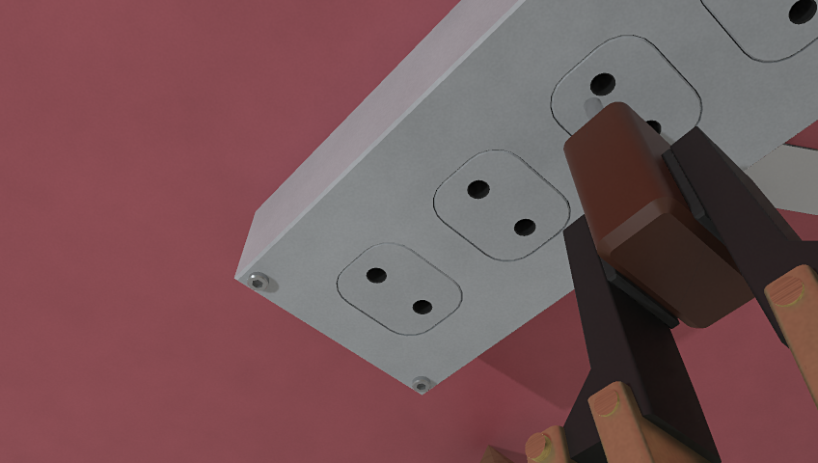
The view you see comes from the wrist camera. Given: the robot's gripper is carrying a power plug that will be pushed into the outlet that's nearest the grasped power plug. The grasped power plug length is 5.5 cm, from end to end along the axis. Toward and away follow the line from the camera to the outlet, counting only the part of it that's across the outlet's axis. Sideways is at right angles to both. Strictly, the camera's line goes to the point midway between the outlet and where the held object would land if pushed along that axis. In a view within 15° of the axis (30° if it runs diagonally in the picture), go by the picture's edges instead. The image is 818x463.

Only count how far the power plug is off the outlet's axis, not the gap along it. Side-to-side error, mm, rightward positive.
-3.9 mm

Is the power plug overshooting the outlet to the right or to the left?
left

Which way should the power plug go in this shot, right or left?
It should go right.
